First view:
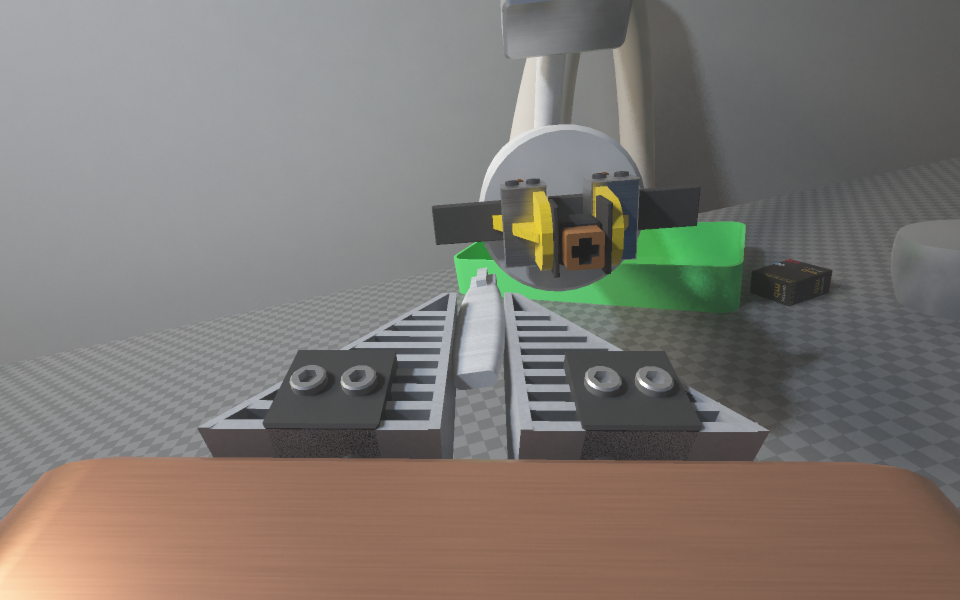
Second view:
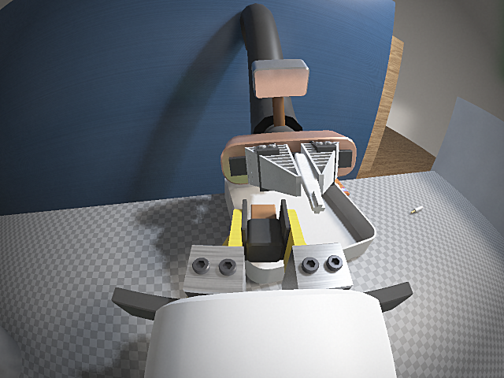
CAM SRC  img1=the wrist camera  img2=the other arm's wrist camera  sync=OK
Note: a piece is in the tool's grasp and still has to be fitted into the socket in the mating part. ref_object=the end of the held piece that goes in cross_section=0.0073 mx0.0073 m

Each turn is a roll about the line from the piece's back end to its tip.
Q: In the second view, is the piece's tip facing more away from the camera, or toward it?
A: toward
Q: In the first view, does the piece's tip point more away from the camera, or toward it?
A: away
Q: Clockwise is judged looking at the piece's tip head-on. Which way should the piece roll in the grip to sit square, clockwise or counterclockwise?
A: counterclockwise
